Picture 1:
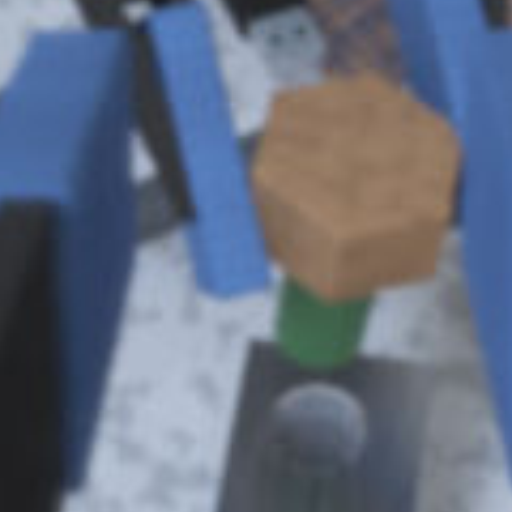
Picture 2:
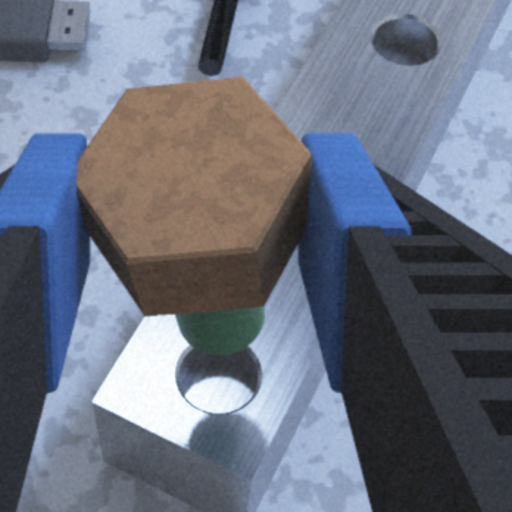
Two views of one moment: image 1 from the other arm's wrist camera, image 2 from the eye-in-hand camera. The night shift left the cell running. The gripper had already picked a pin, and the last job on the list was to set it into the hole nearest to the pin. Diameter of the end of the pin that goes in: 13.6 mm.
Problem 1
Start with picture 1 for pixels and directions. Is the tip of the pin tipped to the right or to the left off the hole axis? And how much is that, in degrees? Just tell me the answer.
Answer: left, 5.8°

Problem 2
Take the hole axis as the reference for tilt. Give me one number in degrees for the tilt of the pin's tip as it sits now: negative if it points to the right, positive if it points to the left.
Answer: +5.8°

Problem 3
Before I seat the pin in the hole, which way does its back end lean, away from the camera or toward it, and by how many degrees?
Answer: Away from the camera, by 4.4 degrees.

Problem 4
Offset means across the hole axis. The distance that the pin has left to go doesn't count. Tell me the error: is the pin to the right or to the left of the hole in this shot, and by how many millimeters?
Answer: To the left, 1 millimeter

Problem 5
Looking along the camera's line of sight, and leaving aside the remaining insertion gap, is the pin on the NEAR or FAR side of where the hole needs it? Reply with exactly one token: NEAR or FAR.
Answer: FAR

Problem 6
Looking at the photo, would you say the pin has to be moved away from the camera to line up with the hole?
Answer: No
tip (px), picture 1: (318, 330)
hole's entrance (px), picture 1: (317, 428)
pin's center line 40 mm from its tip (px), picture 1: (359, 153)
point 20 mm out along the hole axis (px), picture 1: (321, 362)
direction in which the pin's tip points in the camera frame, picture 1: [-0.13, 0.65, 0.75]
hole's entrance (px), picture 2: (218, 374)
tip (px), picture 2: (220, 314)
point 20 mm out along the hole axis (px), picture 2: (220, 318)
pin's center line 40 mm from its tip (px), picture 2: (187, 166)
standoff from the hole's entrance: 25 mm
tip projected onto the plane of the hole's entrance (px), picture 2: (217, 386)
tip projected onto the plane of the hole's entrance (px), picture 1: (313, 415)
